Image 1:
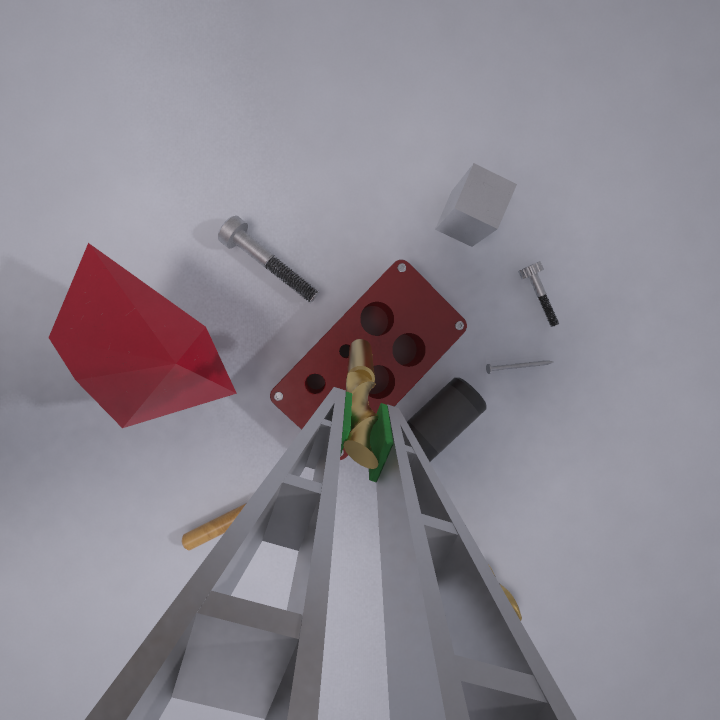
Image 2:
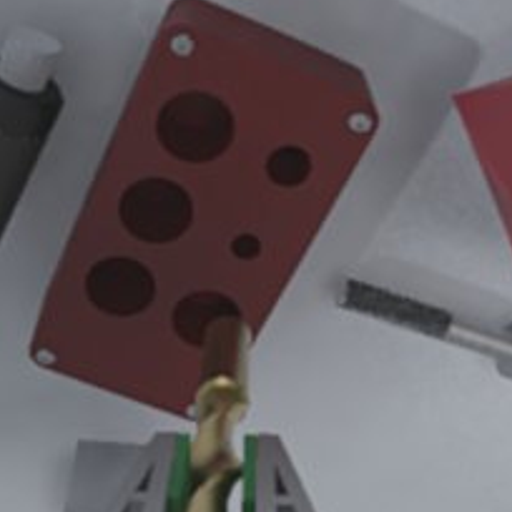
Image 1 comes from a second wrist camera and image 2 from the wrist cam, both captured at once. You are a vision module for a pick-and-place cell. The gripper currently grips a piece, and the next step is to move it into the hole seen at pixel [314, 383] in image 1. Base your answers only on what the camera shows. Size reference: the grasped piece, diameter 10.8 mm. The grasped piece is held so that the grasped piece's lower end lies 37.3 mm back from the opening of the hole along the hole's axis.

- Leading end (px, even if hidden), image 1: (360, 349)
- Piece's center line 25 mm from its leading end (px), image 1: (360, 365)
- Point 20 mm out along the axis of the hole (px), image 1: (313, 387)
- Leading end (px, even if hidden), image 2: (227, 336)
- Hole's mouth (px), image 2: (289, 167)
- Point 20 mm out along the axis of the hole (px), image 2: (293, 202)
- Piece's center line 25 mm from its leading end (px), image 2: (224, 373)
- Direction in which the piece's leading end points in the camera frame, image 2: [0.09, -0.38, 0.92]
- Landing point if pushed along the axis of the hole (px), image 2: (229, 256)
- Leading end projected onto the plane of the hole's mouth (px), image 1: (355, 348)
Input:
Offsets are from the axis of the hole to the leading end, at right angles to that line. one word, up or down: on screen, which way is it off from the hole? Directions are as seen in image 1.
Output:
up
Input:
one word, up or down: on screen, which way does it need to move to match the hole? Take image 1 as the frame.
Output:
down
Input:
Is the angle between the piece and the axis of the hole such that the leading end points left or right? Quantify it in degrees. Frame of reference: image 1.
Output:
4 degrees right
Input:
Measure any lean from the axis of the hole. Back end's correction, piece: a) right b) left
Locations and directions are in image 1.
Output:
a
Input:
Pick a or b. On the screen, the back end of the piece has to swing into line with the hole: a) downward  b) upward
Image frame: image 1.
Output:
b
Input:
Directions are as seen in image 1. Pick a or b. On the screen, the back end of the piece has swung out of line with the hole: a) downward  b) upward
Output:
a
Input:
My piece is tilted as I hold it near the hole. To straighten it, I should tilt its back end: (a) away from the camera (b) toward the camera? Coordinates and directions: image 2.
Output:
a
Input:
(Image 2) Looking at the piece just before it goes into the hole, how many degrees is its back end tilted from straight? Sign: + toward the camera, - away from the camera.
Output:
+16°
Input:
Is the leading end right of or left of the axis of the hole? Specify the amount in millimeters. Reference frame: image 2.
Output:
17 mm left
